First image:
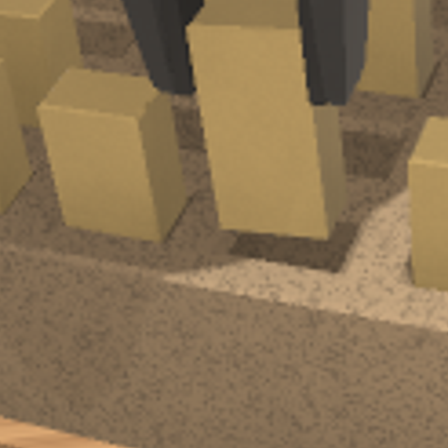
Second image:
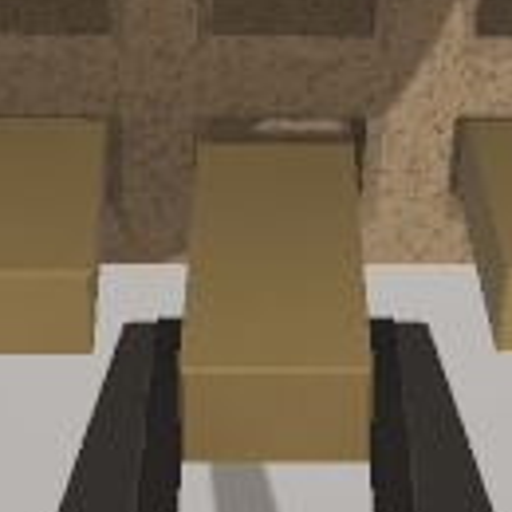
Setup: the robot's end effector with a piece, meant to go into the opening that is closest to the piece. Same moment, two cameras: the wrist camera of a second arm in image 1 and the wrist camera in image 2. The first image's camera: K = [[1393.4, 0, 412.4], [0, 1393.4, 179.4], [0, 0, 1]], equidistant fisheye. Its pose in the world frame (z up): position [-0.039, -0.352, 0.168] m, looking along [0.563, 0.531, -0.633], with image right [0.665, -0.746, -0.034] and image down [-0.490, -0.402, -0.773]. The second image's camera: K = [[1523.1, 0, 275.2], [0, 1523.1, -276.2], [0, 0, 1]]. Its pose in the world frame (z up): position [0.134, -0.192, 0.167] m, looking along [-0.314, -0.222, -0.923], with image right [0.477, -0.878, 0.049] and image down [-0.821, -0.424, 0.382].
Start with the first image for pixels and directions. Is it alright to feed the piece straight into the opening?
No. Tilt the piece's tail end 5 degrees toward the viewer, pivoting on its leading end. Twist it 2 degrees clockwise, as seen from its tail end. Shift the piece 0.09 cm to the right and 0.09 cm toward the viewer. Then slide it straight in.
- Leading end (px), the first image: [285, 215]
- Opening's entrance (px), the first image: [294, 231]
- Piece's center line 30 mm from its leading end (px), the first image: [257, 15]
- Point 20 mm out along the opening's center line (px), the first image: [279, 110]
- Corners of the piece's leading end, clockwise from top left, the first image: [246, 193], [344, 201], [326, 239], [225, 229]
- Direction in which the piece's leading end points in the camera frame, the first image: [0.06, 0.82, 0.56]
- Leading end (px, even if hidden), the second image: [275, 182]
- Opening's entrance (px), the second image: [286, 170]
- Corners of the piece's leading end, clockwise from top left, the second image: [202, 144], [349, 144], [347, 219], [203, 219]
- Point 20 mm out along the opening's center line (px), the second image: [299, 322]
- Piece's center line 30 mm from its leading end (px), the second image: [275, 412]
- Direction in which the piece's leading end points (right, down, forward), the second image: [0.00, -0.31, 0.95]
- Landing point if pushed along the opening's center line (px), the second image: [274, 167]
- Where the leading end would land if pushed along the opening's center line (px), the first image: [286, 228]
